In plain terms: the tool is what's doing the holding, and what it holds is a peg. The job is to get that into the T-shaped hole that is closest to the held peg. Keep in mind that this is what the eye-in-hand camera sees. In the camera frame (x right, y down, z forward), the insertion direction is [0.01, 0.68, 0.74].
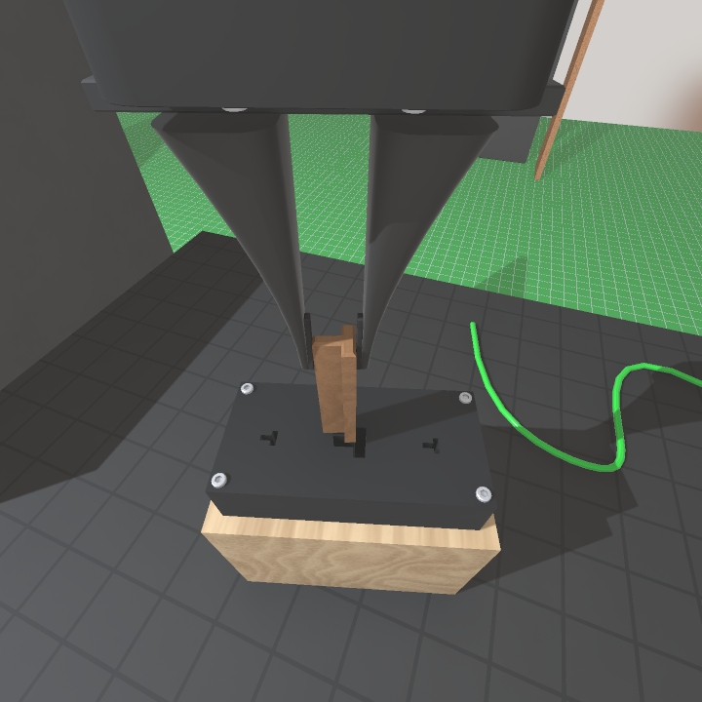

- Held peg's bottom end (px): (339, 428)
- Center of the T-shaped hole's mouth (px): (349, 441)
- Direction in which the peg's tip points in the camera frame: [0.01, 0.66, 0.75]
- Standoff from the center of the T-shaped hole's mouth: 3 mm
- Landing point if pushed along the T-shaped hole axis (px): (339, 432)
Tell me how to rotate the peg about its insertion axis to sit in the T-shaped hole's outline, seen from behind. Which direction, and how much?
Clockwise, 4 degrees
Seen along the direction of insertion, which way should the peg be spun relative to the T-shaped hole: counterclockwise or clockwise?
It should be spun clockwise.
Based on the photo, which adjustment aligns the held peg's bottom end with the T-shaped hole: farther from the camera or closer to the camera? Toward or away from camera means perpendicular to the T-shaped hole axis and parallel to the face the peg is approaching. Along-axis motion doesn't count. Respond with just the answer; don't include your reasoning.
Closer
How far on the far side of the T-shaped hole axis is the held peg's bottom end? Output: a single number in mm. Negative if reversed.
6
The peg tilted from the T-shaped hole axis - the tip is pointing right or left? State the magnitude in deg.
0 degrees
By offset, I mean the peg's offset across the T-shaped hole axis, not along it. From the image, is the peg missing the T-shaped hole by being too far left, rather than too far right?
Yes
